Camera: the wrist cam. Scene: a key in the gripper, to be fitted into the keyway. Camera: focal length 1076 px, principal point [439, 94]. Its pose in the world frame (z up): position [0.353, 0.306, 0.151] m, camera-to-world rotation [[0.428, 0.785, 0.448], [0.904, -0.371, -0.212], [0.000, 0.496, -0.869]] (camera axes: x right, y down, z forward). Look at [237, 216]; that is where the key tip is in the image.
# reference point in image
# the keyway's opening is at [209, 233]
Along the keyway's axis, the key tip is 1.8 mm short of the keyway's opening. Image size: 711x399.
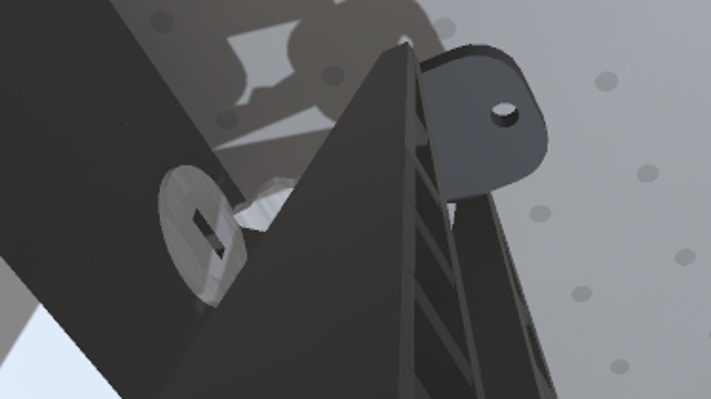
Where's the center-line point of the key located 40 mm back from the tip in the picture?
[482, 118]

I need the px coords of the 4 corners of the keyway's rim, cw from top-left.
[196, 207], [225, 247], [221, 260], [192, 219]

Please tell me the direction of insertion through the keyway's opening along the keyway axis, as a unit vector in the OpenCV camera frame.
[-0.90, 0.37, 0.21]

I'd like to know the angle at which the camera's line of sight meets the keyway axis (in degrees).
64°

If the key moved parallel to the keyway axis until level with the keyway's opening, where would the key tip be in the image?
[227, 220]

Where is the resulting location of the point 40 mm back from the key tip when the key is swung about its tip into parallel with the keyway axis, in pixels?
[482, 118]

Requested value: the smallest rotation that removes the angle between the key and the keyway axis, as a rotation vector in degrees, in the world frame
[0, 0, 0]

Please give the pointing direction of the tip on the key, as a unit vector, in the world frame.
[0.00, -1.00, 0.00]

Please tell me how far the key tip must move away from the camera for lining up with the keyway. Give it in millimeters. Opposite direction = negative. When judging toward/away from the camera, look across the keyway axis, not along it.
-7

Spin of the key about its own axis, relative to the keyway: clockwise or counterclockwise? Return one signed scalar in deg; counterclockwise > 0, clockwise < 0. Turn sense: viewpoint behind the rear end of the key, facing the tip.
0

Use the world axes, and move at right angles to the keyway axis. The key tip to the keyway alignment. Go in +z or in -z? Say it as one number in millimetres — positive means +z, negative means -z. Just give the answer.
7

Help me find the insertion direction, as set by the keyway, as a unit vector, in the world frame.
[0.00, -1.00, 0.00]

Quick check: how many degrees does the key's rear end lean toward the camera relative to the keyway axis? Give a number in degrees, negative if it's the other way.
0
